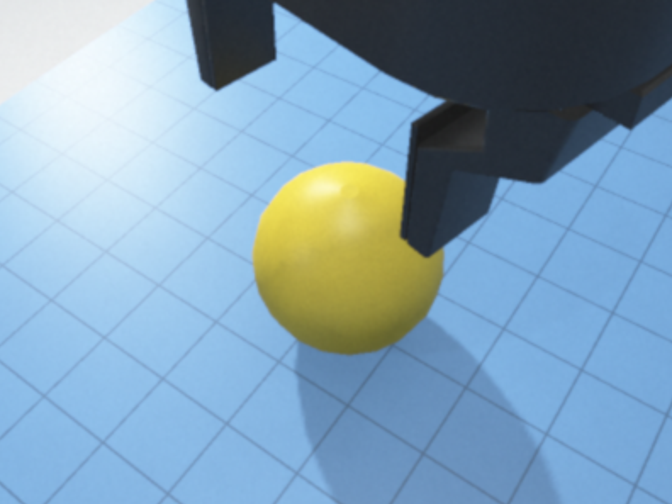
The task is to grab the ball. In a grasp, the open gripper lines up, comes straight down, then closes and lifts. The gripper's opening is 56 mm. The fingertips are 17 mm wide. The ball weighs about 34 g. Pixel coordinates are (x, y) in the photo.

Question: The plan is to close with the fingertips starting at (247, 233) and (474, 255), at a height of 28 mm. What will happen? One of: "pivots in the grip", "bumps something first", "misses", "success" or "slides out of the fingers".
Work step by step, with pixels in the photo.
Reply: Way in: clear.
The fingers overlap it by 19 mm from their tips.
Width at the pads: 45 mm
Once gripped, the pads press on it about 10° from head-on.
Weight: about 34 g
Center of mass: (347, 257), 1 mm horizontally from the middle of where it's gripped
The pads can hold that.
Answer: success
